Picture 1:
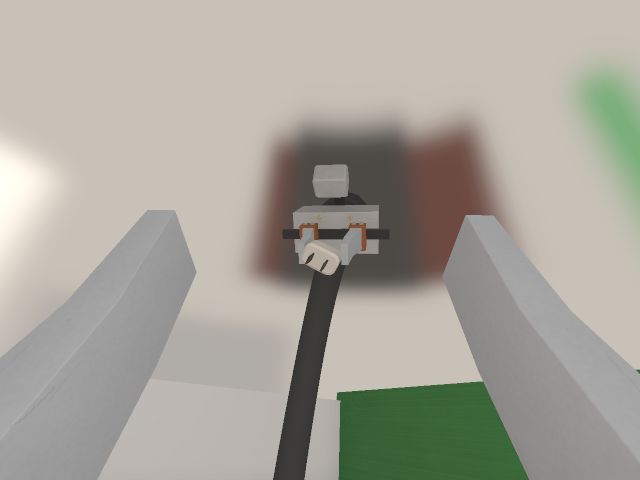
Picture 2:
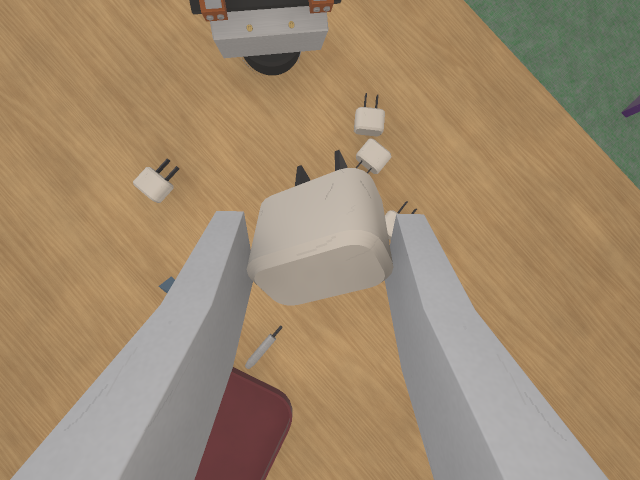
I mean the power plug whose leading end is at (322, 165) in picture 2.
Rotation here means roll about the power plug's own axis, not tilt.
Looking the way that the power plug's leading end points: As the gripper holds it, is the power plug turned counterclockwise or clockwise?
counterclockwise
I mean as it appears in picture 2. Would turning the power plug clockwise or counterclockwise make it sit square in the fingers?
clockwise
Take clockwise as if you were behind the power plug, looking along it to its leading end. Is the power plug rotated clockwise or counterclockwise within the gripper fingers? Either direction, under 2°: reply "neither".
counterclockwise
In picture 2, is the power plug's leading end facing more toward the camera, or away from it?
away
